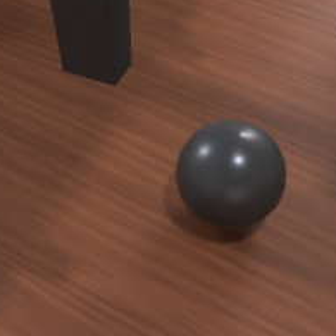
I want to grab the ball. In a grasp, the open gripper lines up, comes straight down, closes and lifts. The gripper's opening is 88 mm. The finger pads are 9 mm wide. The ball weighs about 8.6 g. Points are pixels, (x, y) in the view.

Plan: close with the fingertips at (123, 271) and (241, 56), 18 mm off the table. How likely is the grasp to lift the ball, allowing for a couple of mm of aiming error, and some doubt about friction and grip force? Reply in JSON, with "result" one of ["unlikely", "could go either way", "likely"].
{"result": "could go either way"}
